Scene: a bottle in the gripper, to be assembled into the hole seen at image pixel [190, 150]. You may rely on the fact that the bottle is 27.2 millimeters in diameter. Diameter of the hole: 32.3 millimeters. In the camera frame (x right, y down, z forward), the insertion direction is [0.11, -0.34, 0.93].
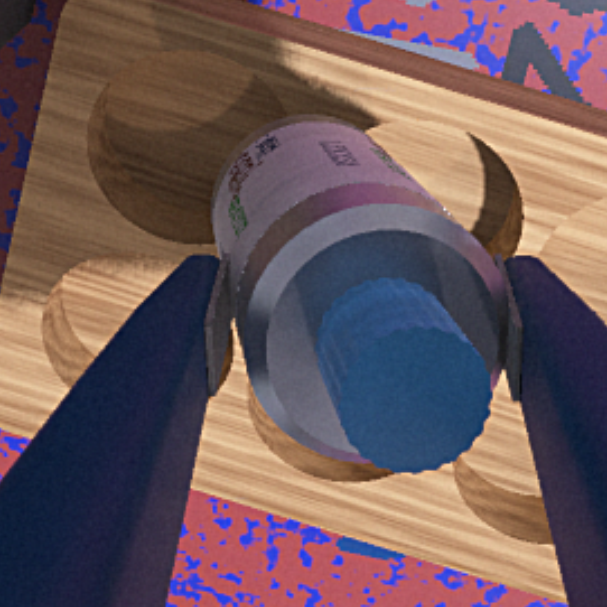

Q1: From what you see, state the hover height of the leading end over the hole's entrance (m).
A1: 0.0083 m
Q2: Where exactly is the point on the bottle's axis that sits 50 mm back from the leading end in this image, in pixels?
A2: (385, 347)
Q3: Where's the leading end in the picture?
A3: (304, 204)
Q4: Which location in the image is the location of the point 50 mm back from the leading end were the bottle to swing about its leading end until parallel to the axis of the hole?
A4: (269, 433)
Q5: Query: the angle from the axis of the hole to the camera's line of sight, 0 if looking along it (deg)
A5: 26°
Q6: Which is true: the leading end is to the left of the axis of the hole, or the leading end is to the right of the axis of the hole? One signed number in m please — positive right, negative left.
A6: 0.0183
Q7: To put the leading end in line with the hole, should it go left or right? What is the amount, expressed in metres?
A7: left, 0.0183 m
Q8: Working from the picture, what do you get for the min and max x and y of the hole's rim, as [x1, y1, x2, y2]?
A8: [87, 50, 295, 244]
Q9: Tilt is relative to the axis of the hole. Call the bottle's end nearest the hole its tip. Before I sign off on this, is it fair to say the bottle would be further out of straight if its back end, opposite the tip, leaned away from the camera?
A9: No
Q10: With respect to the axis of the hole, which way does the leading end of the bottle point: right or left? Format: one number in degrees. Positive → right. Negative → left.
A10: -10
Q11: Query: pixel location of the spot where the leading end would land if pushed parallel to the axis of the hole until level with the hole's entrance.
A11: (307, 179)
